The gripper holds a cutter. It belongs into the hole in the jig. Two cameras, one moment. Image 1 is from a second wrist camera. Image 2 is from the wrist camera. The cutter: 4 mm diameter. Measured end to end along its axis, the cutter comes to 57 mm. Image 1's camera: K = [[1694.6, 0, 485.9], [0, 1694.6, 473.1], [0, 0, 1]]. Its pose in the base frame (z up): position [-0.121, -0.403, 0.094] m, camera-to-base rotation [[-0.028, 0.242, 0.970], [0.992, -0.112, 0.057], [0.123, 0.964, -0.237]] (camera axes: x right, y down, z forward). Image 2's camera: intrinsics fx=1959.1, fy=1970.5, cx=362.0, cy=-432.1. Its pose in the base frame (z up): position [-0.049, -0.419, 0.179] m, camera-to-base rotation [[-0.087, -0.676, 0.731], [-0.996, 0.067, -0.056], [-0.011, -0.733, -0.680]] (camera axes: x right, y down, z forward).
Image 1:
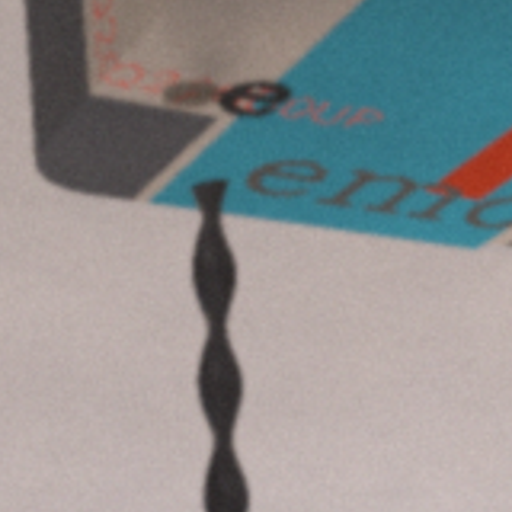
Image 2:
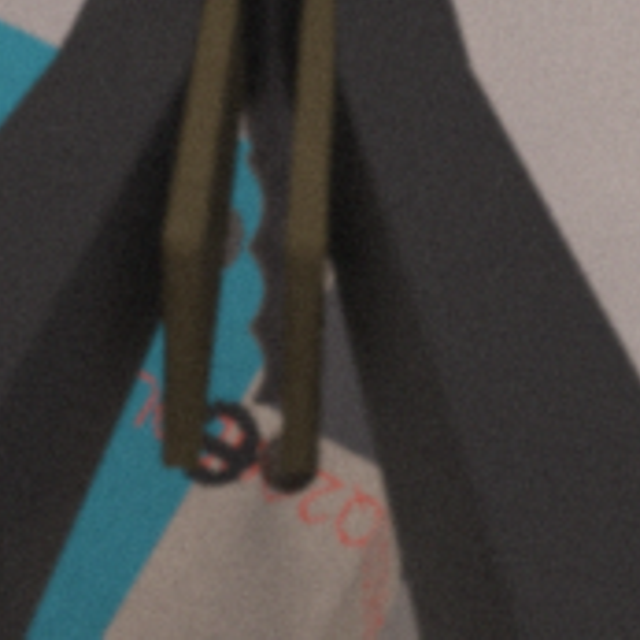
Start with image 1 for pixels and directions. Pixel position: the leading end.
[209, 184]

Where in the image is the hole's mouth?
[191, 95]

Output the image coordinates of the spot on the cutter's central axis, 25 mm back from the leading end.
[224, 460]

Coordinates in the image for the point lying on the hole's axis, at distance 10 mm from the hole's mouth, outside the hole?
[200, 199]

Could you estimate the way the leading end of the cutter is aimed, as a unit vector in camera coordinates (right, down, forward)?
[-0.07, -0.99, 0.14]

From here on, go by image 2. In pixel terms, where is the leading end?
[274, 389]

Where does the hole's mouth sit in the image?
[289, 460]

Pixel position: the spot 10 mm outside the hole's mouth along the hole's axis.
[284, 403]

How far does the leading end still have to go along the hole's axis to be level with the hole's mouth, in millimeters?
7.6 mm

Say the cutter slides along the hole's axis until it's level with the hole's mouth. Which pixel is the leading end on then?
[278, 432]

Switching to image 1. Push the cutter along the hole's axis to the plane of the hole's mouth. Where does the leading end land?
[202, 106]

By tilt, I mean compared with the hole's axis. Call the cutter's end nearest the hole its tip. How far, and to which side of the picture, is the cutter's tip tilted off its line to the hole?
2° to the right

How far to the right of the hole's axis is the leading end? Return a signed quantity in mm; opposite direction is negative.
0.9

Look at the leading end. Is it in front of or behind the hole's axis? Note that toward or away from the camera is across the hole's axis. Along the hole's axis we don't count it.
behind

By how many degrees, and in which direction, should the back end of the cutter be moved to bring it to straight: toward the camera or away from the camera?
6°, toward the camera

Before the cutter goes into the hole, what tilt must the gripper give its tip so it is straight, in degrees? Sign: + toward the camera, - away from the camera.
-6°
